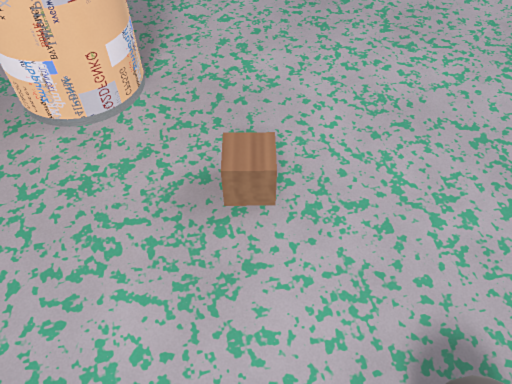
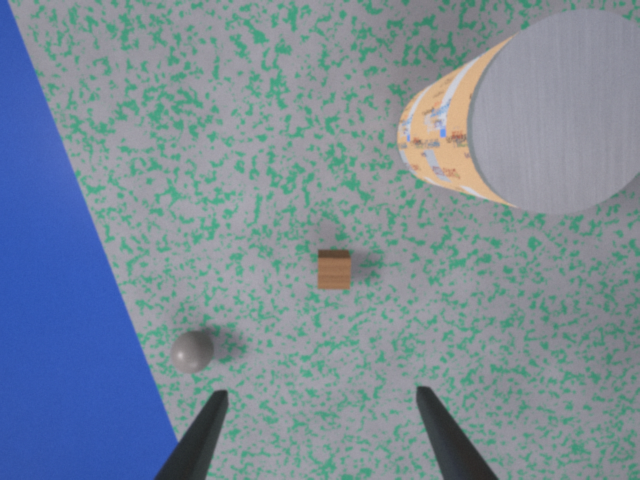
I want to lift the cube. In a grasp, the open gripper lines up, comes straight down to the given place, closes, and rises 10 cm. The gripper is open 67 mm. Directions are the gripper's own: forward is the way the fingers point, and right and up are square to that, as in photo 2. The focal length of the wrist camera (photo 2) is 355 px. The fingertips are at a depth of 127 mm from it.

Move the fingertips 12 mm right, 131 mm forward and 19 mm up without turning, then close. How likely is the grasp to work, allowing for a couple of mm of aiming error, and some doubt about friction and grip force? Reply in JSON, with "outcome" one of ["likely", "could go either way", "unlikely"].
{"outcome": "could go either way"}
